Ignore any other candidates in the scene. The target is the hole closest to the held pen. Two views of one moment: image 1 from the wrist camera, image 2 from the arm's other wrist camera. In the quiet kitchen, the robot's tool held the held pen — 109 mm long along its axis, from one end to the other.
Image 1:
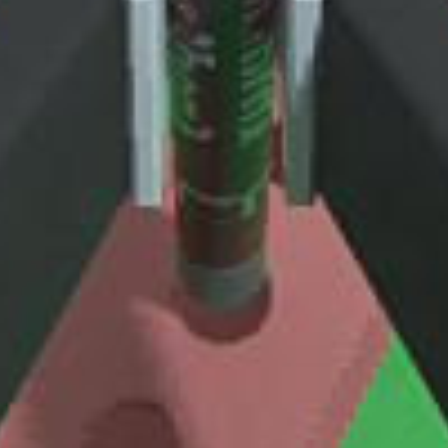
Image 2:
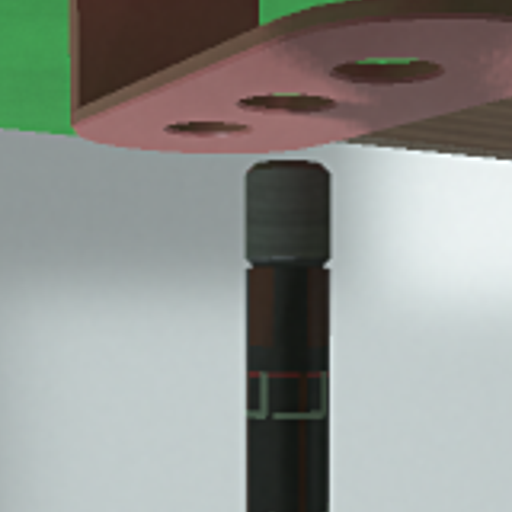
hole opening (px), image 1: [222, 293]
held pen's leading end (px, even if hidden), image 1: [221, 268]
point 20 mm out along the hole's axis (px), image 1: [222, 212]
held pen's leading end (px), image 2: [288, 164]
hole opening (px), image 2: [287, 104]
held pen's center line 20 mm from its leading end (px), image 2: [287, 355]
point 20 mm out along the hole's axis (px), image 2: [287, 296]
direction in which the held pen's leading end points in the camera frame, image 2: [0.00, -1.00, -0.07]
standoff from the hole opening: 6 mm
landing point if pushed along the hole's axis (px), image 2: [288, 104]
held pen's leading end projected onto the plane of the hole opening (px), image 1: [221, 291]
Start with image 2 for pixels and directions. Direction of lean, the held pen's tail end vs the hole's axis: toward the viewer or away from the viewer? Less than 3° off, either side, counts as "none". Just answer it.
none
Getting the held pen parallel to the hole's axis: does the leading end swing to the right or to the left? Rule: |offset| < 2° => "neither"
neither
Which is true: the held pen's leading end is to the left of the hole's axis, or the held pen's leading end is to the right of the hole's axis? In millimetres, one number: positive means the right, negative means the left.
0
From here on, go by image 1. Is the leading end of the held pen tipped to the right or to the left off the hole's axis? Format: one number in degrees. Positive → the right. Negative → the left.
-0.2
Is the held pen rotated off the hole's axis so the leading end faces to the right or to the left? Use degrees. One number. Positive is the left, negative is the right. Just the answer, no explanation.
+0.2
